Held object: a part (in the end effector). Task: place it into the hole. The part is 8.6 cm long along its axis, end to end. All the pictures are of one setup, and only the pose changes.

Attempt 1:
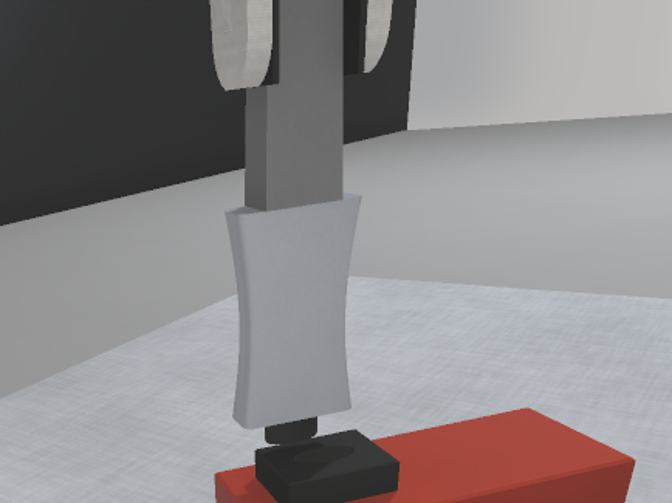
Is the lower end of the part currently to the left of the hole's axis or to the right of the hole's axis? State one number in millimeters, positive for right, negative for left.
-6.8
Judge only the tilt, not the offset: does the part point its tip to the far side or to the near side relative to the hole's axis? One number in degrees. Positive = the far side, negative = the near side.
0
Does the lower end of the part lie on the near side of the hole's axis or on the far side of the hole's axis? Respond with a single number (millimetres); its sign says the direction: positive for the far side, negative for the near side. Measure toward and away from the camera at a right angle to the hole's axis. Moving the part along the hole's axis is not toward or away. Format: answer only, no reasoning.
2.6
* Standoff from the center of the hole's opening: 2.5 mm

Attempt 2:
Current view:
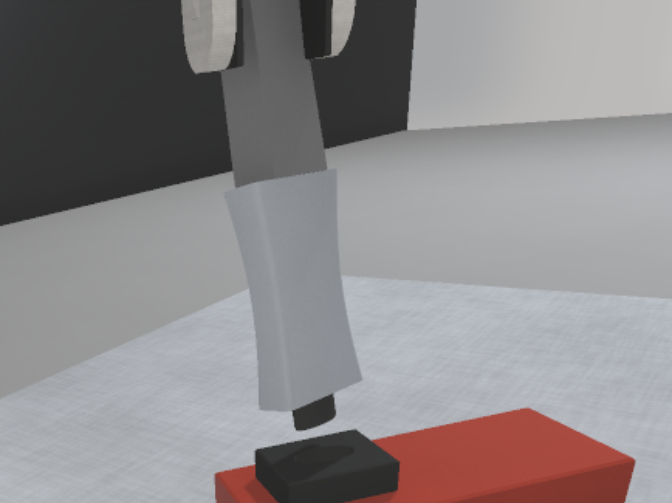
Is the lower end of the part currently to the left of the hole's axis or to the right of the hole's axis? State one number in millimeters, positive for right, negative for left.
-1.9
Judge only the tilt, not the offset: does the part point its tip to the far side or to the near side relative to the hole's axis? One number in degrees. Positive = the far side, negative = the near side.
-9
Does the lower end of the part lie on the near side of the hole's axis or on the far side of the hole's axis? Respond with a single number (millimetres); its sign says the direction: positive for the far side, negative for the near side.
0.3
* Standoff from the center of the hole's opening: 7.1 mm
